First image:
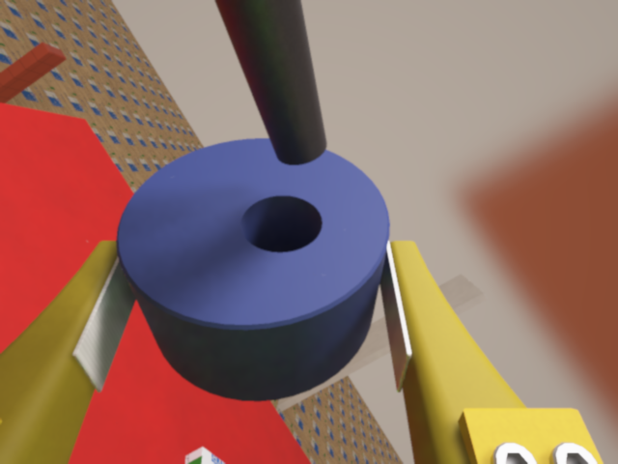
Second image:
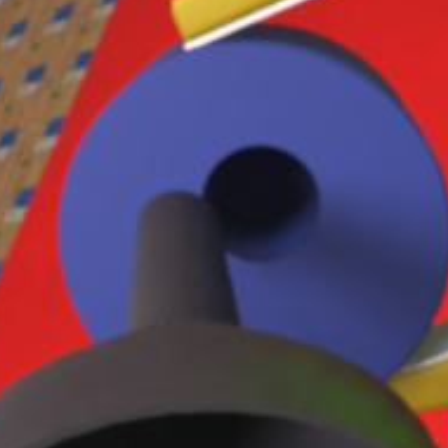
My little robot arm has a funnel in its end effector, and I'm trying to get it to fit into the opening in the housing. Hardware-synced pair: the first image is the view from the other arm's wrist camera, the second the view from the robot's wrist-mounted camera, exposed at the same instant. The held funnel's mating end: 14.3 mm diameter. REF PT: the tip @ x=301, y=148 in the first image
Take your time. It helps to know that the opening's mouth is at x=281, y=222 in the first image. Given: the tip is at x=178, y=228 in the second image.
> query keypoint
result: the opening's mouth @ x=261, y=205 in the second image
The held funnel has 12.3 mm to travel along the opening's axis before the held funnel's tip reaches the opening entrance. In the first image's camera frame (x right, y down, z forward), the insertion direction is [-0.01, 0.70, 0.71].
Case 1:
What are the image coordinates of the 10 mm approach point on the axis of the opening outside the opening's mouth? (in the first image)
x=279, y=187

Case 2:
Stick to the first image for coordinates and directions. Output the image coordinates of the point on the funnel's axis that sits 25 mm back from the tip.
x=268, y=34

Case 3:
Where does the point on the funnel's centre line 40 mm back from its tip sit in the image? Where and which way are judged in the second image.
x=188, y=393

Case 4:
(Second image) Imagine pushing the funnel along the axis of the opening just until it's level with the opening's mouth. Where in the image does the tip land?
x=186, y=206

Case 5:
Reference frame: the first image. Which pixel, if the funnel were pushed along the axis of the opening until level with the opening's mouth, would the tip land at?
x=301, y=191

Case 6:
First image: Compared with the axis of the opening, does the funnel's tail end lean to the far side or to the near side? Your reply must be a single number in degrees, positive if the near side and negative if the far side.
1

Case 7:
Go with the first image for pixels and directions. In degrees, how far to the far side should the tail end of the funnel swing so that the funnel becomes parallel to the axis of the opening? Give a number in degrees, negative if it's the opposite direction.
1

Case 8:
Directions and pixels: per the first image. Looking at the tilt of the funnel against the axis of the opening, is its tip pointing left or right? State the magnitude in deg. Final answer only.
right, 13 deg

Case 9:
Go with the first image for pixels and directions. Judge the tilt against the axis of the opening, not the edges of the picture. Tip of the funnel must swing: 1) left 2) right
1

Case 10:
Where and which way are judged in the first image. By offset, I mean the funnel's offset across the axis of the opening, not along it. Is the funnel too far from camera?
Yes

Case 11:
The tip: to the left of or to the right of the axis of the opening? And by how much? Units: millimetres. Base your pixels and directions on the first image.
right, 4.7 mm

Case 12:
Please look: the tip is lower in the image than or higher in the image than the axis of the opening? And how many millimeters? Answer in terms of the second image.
lower, 0.1 mm
